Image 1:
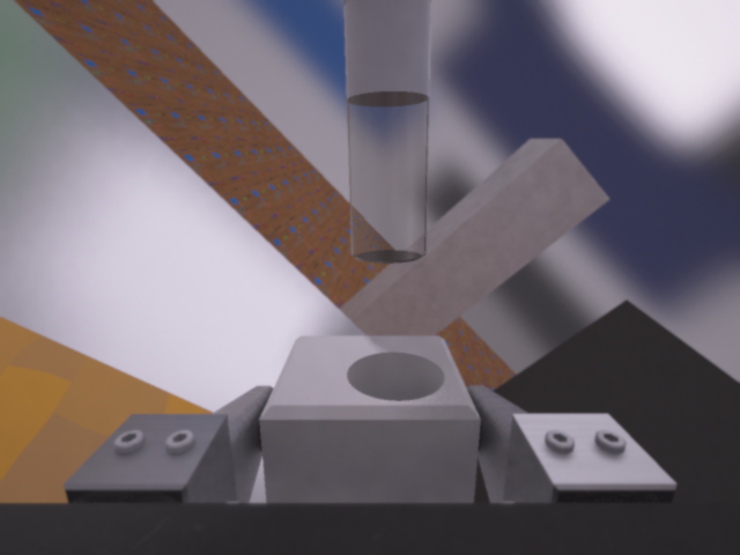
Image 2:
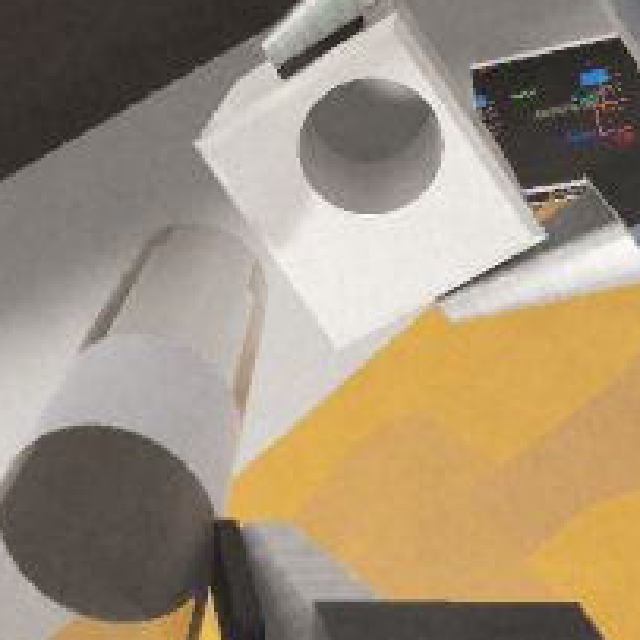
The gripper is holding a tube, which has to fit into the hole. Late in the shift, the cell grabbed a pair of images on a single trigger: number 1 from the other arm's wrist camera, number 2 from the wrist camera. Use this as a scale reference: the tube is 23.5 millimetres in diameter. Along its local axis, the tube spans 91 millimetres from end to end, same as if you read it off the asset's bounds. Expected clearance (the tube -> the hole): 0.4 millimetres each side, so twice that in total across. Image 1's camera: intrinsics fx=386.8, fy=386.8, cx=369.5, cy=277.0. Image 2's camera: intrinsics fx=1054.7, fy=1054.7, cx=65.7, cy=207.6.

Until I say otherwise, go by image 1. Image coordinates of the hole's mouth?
[395, 373]
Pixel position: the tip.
[388, 256]
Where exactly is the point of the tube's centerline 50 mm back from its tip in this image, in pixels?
[387, 83]
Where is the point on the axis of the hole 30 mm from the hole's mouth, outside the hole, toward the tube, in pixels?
[397, 256]
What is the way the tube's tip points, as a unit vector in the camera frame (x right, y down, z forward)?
[0.02, 0.97, 0.25]
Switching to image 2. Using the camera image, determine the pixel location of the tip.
[196, 288]
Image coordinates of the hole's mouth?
[369, 147]
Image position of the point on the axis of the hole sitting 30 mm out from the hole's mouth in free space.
[370, 193]
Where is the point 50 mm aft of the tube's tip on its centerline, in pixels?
[138, 438]
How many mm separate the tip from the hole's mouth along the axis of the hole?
23.2 mm
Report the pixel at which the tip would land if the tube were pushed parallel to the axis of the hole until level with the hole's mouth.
[214, 245]
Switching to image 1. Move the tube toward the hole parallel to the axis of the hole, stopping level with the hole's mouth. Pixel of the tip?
[387, 324]
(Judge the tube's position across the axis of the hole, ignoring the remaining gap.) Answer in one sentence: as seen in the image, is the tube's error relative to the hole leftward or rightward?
Its error is leftward.
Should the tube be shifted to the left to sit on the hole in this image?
No
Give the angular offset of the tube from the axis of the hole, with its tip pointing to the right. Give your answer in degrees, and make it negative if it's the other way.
+1
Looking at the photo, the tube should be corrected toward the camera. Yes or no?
Yes
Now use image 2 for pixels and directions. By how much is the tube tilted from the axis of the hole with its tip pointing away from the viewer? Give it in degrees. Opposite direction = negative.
-1
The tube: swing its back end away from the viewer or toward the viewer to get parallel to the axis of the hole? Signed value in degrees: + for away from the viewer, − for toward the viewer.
-1
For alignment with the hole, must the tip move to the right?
Yes
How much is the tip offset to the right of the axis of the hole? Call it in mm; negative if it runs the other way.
-22.2
